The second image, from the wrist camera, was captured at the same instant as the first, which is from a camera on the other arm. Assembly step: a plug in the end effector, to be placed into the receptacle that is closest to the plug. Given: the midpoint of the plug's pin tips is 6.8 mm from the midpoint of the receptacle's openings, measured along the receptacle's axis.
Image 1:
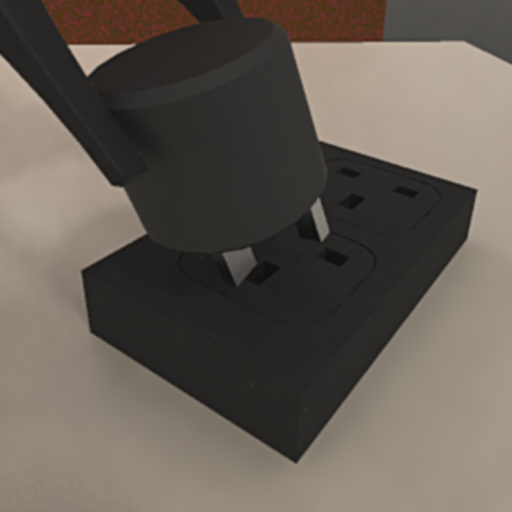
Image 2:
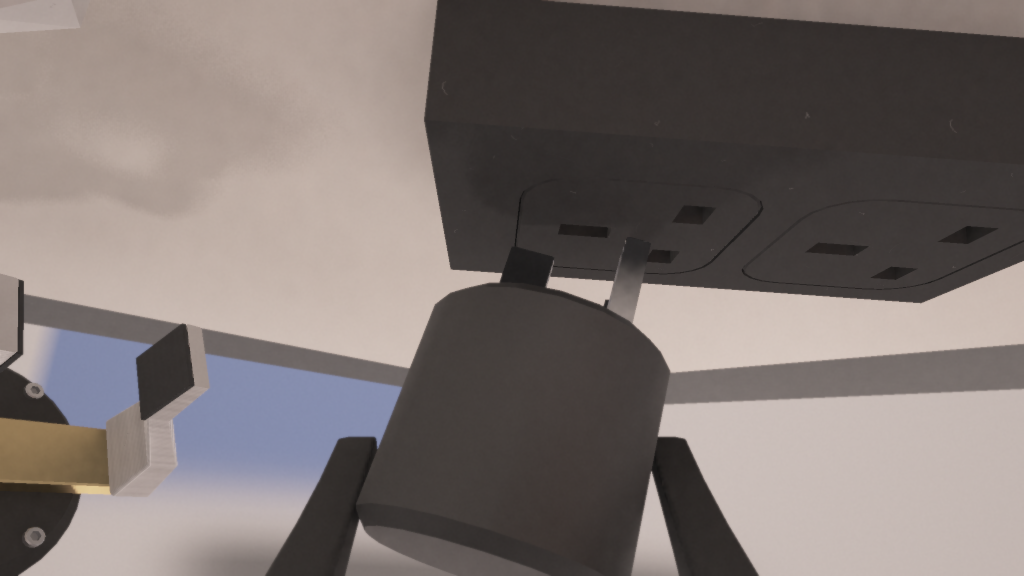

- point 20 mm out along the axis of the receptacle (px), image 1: (281, 192)
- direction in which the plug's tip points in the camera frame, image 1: [0.24, 0.84, 0.49]
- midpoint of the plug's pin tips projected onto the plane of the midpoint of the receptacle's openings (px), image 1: (258, 276)
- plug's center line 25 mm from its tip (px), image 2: (536, 390)
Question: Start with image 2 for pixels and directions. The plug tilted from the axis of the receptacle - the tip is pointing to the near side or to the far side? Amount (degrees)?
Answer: 14 deg to the far side
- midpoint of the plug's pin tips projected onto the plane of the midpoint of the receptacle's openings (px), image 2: (574, 231)
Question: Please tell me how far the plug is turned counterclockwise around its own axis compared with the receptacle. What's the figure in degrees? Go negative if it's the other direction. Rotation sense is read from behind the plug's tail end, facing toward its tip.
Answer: +2
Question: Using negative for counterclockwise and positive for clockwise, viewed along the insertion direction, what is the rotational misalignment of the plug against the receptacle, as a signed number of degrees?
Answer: -2°
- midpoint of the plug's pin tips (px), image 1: (259, 254)
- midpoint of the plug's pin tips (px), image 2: (572, 266)
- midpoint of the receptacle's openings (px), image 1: (279, 258)
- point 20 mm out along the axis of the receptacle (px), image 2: (622, 340)
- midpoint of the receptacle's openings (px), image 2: (625, 233)
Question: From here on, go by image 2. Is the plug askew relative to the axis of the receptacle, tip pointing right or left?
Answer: right
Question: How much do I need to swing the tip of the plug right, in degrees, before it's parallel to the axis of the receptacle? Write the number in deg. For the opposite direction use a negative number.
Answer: -11
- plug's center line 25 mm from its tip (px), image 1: (226, 170)
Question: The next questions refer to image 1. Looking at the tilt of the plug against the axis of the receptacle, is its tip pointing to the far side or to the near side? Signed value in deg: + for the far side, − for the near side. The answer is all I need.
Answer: +3
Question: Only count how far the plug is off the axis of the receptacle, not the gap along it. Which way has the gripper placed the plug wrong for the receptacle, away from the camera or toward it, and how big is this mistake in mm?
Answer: Toward the camera, 7.9 mm.
